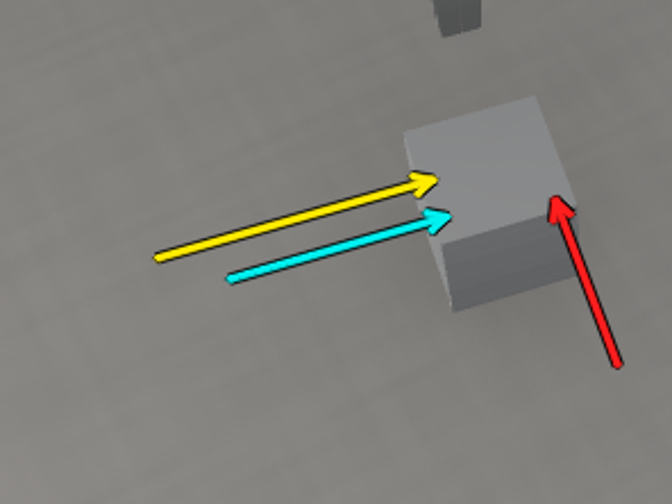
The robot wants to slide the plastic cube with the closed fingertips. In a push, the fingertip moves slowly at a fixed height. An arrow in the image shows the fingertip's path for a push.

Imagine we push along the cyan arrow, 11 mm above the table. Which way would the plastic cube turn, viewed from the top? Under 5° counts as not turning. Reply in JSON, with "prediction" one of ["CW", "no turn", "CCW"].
{"prediction": "no turn"}

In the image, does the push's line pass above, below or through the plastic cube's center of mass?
Through it

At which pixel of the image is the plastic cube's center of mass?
(493, 204)
